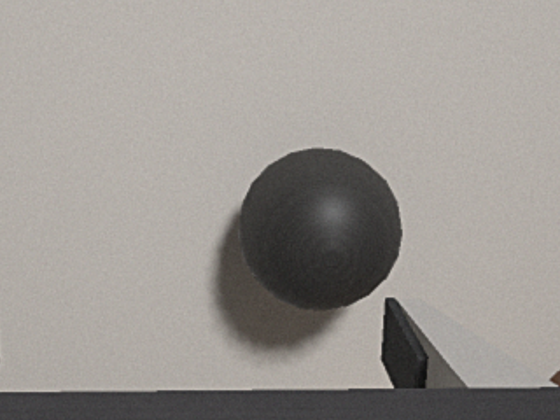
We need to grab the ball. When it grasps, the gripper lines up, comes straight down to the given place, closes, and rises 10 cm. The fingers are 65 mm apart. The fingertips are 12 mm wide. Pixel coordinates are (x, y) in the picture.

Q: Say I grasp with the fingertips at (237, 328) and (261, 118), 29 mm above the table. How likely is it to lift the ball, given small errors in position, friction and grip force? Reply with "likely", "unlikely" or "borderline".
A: unlikely
